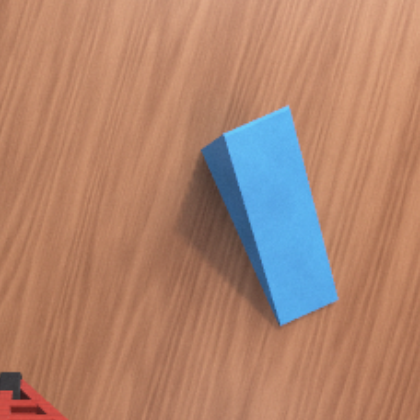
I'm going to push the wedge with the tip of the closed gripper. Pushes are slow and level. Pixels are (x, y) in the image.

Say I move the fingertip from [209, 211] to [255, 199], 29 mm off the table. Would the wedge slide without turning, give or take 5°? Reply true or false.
true

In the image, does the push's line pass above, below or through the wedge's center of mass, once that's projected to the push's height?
Through it

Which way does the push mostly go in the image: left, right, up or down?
right
